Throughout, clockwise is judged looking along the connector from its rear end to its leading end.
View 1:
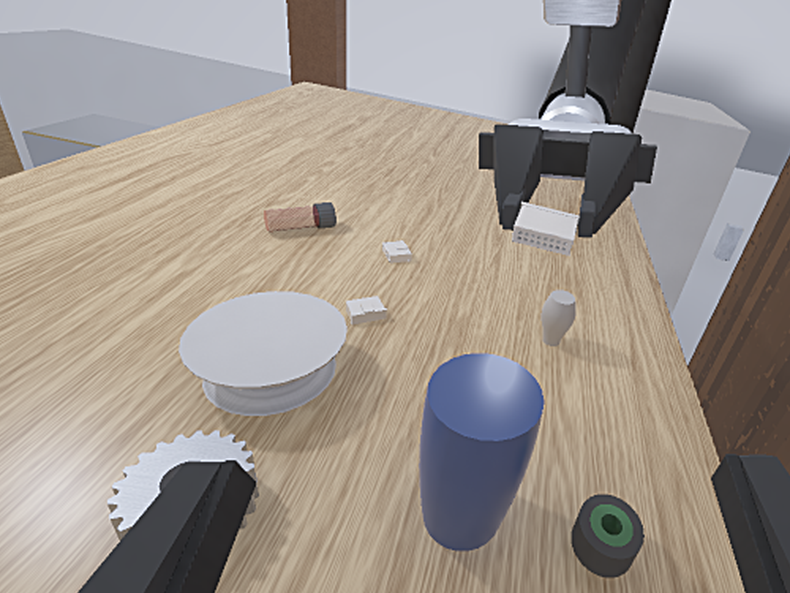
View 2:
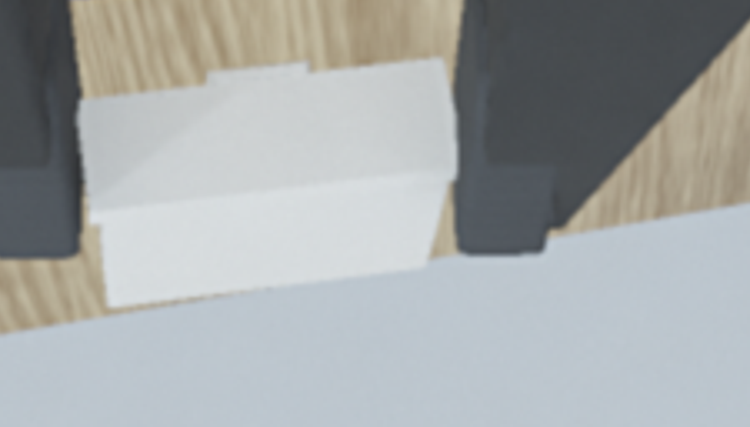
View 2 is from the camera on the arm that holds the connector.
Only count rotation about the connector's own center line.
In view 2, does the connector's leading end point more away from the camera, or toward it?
Away
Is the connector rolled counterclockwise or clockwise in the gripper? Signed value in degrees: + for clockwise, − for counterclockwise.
-8
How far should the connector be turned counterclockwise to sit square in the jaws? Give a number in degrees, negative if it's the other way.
-8
